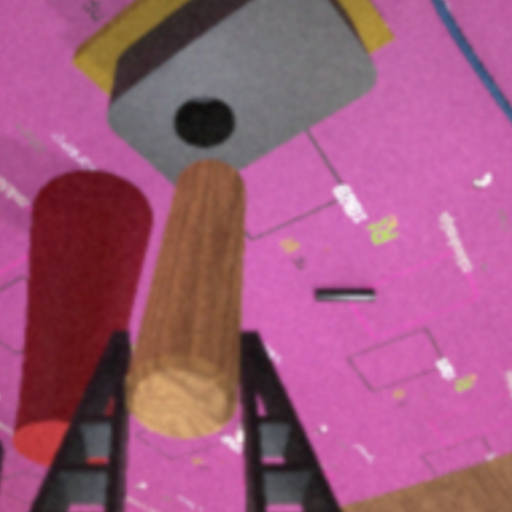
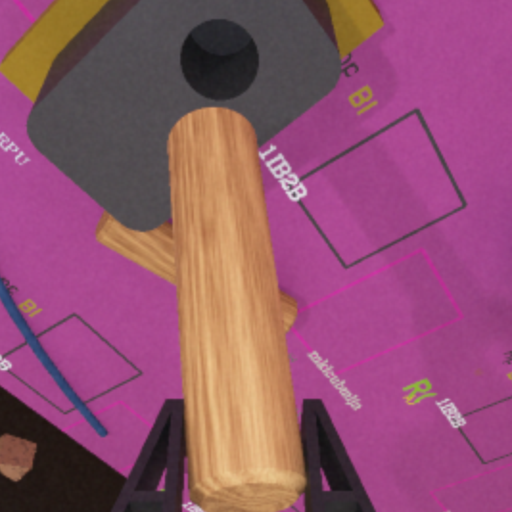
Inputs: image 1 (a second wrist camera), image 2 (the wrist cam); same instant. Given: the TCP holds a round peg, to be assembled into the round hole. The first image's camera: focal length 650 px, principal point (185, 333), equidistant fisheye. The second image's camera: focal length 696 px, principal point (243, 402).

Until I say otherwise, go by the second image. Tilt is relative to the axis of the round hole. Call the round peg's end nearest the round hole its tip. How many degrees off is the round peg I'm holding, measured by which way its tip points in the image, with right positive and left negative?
-7°

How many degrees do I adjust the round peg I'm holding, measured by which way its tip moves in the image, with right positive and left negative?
7°

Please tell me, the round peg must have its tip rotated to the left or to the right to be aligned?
To the right.

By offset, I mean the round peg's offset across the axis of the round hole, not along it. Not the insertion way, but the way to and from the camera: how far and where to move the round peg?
2.3 mm closer to the camera

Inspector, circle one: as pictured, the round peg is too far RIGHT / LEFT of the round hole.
Left

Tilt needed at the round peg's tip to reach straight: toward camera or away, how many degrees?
Away, 13°

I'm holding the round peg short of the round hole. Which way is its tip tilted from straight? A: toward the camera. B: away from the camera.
A

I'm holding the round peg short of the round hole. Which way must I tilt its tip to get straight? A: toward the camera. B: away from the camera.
B
